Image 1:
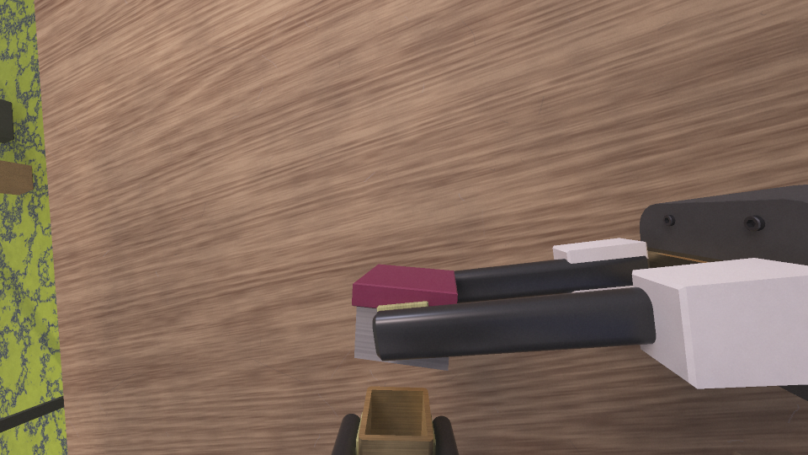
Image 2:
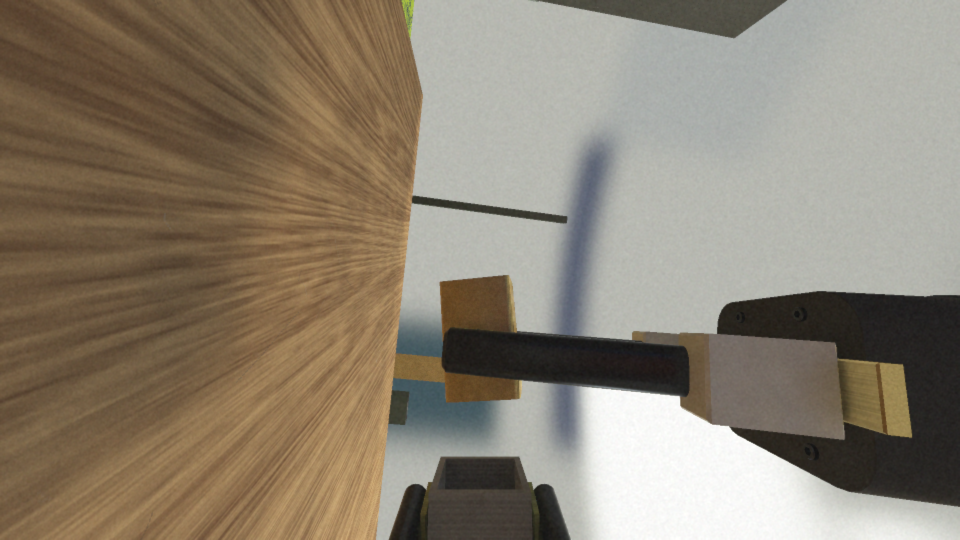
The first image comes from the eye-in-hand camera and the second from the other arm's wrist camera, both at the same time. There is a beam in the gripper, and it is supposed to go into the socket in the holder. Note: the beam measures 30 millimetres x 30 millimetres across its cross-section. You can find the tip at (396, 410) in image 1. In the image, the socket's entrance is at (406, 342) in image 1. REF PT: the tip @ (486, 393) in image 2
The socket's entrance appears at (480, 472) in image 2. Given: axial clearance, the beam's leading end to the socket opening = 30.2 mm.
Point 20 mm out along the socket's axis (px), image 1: (404, 385)
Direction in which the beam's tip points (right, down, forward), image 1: [0.03, -0.99, -0.13]
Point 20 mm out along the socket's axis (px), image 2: (480, 420)
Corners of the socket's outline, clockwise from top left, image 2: (445, 458), (514, 458), (523, 489), (436, 489)
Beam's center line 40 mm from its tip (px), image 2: (480, 301)
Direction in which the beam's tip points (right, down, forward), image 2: [0.08, 0.98, -0.18]
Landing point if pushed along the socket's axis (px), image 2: (487, 470)
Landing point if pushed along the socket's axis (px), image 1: (400, 344)
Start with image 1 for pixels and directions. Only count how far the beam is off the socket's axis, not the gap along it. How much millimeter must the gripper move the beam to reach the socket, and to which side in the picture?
3 mm to the right
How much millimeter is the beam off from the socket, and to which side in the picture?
3 mm to the left
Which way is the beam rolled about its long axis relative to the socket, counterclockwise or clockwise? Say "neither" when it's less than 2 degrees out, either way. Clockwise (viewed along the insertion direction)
Clockwise
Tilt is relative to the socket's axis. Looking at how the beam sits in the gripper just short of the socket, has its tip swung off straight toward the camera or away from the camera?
Its tip has swung 4° toward the camera.
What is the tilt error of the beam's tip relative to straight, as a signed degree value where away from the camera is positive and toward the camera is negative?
-4°
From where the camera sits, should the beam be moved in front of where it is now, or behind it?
behind
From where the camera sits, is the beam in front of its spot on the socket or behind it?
in front
